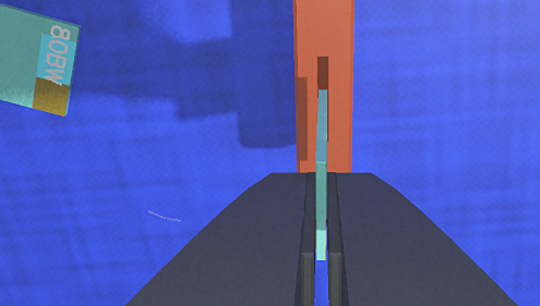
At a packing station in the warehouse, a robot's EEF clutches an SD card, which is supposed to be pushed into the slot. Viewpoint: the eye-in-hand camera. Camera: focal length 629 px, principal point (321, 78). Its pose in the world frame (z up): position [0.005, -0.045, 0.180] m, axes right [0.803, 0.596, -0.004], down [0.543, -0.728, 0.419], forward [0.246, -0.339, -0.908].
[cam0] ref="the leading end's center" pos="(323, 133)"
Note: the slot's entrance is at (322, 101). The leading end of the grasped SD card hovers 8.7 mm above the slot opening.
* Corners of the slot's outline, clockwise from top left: (317, 57), (327, 57), (327, 142), (318, 142)
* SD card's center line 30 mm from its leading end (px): (321, 207)
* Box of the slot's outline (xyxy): [317, 57, 327, 142]
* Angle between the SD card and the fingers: 16°
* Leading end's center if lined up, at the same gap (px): (322, 117)
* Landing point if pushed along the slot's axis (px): (323, 116)
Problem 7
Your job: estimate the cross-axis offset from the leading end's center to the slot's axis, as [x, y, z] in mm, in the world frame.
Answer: [-2.7, 3.5, 0.0]
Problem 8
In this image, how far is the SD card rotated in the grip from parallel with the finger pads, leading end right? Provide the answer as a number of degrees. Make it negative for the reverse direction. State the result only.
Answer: +1
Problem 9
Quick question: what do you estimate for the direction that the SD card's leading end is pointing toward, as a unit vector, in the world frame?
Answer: [0.01, 0.01, -1.00]
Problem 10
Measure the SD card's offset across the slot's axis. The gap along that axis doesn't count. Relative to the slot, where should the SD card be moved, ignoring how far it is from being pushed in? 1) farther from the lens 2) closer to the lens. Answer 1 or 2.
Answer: 2
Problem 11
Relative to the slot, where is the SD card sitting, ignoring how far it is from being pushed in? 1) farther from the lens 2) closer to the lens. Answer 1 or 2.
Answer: 1
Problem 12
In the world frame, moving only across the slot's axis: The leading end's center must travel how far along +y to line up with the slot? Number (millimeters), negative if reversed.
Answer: +3
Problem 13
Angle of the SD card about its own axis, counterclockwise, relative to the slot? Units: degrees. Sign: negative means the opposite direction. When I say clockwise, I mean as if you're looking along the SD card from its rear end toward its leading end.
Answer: 0
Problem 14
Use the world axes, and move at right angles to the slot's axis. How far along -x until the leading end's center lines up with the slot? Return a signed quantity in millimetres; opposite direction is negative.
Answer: +3
